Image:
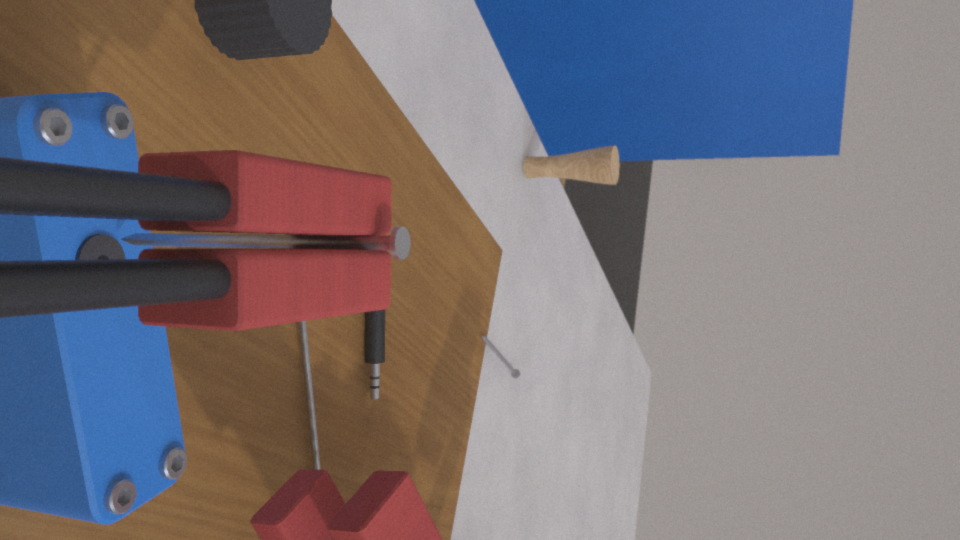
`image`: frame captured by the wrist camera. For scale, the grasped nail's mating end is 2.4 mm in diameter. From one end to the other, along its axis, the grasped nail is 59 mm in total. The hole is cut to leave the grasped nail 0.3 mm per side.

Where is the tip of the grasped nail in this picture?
(122, 239)
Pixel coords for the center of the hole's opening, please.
(103, 263)
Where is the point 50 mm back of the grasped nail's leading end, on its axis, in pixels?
(354, 242)
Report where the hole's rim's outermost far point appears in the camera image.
(109, 263)
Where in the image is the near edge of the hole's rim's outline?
(96, 263)
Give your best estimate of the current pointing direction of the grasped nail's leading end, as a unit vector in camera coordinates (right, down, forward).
[-0.93, -0.02, 0.37]
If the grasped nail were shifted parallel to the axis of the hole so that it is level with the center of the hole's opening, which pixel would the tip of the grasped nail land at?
(116, 239)
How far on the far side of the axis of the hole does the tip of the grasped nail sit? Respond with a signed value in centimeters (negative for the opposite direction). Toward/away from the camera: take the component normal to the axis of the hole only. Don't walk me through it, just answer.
0.29
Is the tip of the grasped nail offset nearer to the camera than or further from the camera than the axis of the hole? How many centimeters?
further, 0.29 cm
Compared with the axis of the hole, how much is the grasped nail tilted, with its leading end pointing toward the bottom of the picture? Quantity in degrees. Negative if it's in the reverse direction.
0
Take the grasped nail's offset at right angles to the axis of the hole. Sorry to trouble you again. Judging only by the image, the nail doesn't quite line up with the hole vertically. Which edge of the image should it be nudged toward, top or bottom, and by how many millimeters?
Bottom, 4.5 mm
